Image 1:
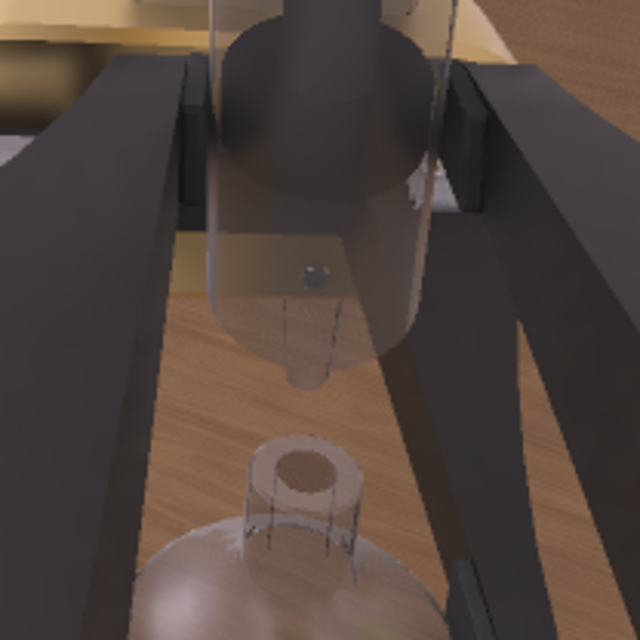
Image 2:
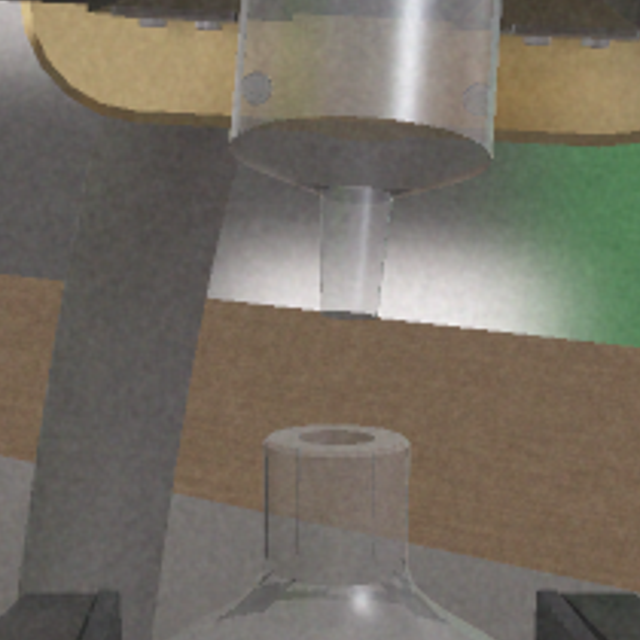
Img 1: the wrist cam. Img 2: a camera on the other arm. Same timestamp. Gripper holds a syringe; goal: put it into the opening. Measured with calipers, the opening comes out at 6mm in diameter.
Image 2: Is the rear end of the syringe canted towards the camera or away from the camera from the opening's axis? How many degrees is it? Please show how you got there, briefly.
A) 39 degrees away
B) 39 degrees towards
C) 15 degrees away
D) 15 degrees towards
If it were straight, the syringe would be seen about 84° from end-on
It's seen about 99° from end-on
Its rear end leans 99 - 84 = 15° away from the camera, so its leading end points towards the camera
So: C
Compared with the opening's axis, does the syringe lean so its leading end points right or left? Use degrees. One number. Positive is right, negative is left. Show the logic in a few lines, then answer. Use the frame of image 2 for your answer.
Leading end at (348, 315)
20 mm back along its center line: (366, 56)
If it were straight, that would be at (351, 40)
The difference has a component of 16.3 px right
At about 13.5 px/mm, that's 16.3 / 13.5 = 1.2 mm
Its rear end leans asin(1.2 / 20) = 3° that way, so its leading end points left
So: -3
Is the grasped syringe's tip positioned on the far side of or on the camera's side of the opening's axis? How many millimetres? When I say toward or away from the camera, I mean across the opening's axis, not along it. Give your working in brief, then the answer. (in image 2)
Image 2: leading end at (348, 315), opening at (336, 437)
Image 1: leading end at (306, 372), opening at (306, 471)
Let g be the gap along the axis, d the offset away from image 2's camera, and s the offset to the right in image 2
s ≈ 0.8 mm
In image 2 it looks 9.1 mm out along the axis: 0.98 g + 0.2 d = 9.1
In image 1 it looks 8.8 mm out along the axis: 0.77 g - 0.63 d - 0.08 s = 8.8
Solving: g = 9.7 mm, d = -2.2 mm
So: camera's side, 2.2 mm
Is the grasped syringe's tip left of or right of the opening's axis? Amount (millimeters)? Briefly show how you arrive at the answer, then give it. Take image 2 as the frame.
Leading end at (348, 315), opening at (336, 437)
Gap along the axis ≈ 9.7 mm
Pushed straight in, it lands at (347, 442)
Its miss has a component of 10.7 px right
Scale that way ≈ 13.02 px/mm
Offset = 10.7 / 13.02 = 0.8 mm
So: right, 0.8 mm
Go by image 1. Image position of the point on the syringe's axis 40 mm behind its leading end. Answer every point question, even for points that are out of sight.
(329, 43)
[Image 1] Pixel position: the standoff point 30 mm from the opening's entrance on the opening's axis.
(338, 198)
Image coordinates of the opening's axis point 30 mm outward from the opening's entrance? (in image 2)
(339, 39)
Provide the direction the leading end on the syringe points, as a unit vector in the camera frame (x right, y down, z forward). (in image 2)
[-0.08, 0.99, -0.09]
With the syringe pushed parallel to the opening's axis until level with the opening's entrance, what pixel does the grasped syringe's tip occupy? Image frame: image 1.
(297, 455)
